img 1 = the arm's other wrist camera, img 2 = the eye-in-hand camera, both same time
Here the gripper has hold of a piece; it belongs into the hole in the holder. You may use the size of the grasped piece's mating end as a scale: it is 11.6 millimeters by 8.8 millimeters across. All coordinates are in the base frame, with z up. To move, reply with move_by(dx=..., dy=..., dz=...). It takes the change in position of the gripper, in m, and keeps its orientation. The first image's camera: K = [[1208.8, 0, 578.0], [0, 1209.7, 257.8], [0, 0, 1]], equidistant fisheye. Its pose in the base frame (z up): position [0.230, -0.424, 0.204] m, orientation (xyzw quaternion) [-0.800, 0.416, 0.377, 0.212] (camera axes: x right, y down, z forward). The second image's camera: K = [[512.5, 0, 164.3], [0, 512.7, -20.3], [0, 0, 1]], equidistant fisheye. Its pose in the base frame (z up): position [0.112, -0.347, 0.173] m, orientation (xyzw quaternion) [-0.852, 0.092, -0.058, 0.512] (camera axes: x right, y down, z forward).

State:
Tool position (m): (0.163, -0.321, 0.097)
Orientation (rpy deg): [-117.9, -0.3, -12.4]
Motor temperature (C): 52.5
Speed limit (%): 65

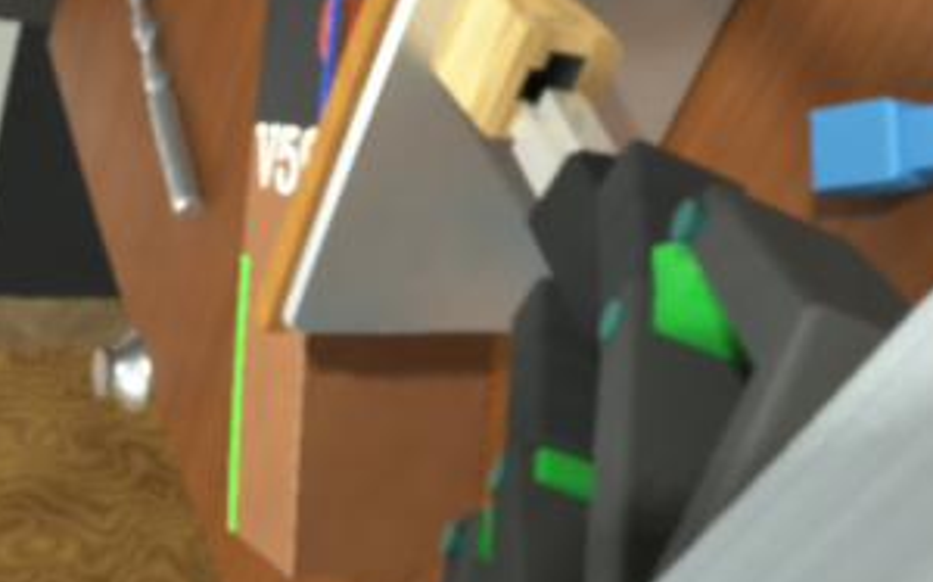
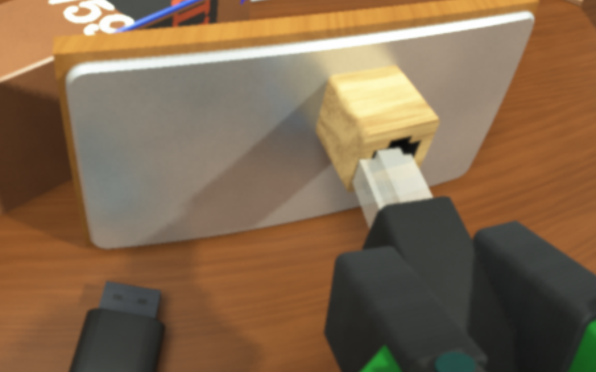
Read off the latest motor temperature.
52.5 C

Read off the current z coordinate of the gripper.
0.097 m

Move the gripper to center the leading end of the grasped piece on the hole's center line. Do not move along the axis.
move_by(dx=0.004, dy=0.000, dz=0.000)
